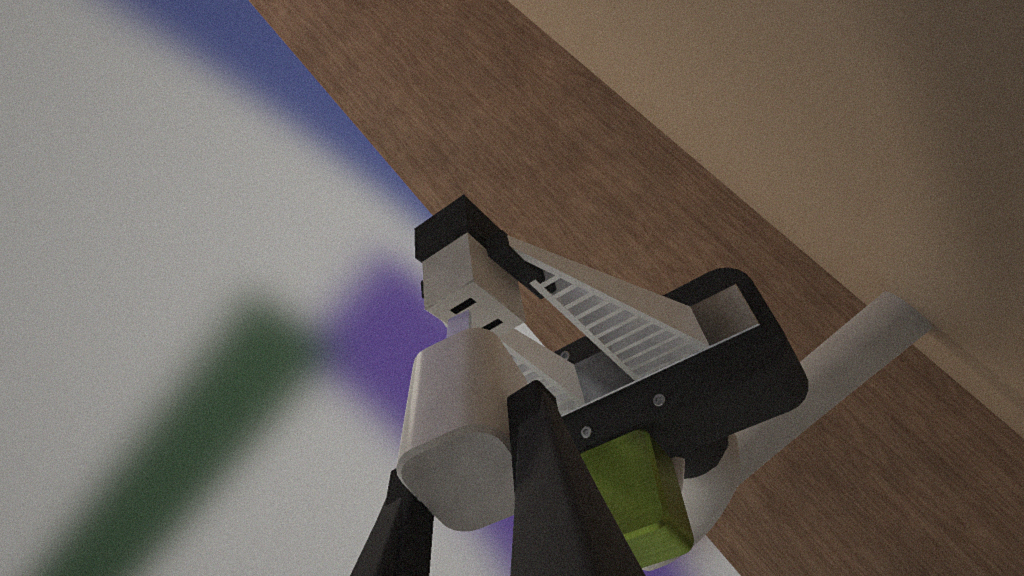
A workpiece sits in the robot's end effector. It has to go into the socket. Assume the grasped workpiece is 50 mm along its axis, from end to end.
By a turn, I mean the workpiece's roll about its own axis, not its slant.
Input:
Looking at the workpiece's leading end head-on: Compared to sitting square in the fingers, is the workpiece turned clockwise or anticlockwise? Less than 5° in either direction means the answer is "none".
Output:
Anticlockwise
